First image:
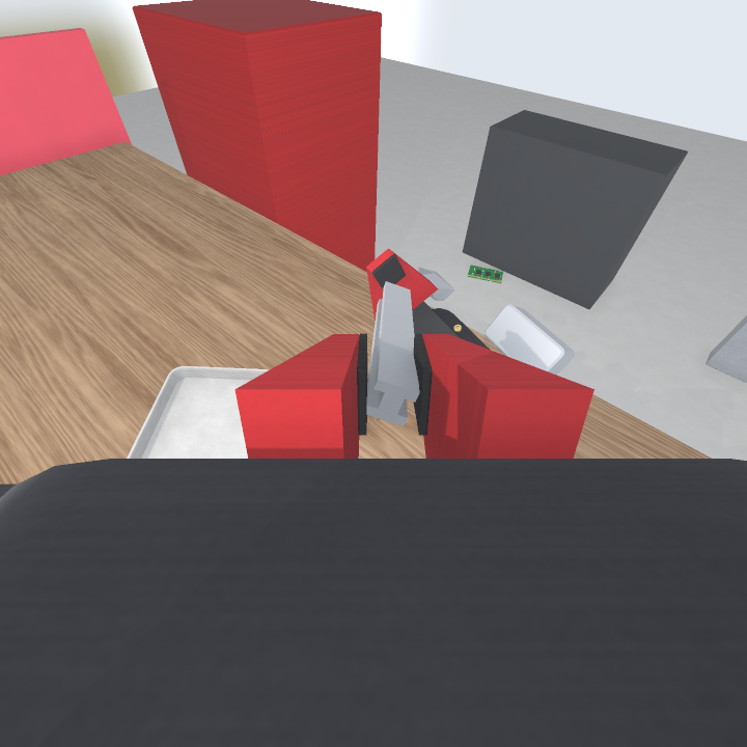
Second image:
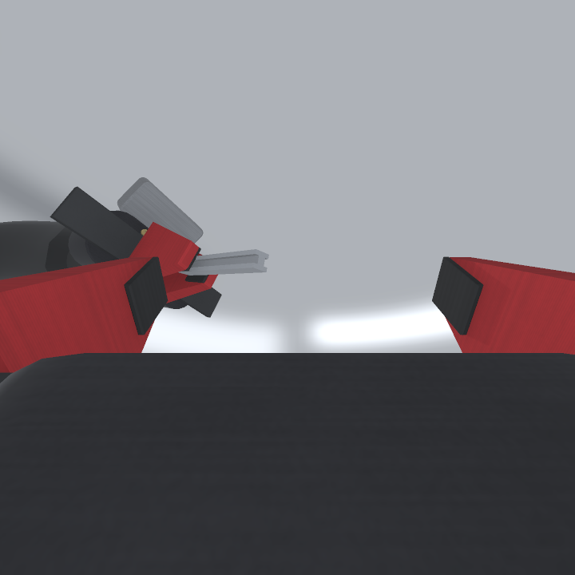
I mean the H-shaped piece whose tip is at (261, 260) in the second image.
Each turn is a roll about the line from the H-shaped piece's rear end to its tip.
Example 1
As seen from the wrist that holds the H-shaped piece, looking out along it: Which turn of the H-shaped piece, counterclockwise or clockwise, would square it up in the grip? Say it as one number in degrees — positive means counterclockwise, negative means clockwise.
19
